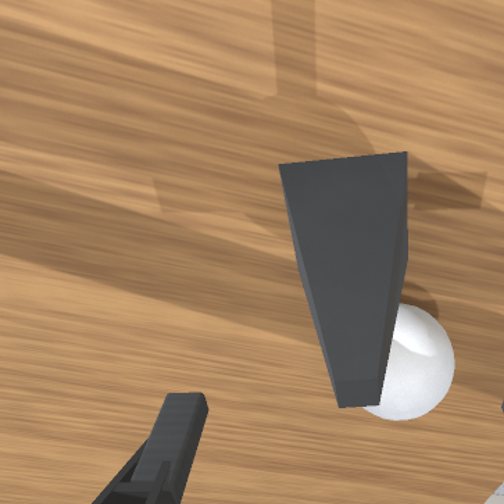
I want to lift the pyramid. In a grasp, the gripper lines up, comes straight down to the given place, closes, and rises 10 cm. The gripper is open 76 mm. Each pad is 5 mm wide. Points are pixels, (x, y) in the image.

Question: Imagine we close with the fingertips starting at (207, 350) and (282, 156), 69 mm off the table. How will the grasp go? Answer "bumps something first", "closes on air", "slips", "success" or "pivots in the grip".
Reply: closes on air
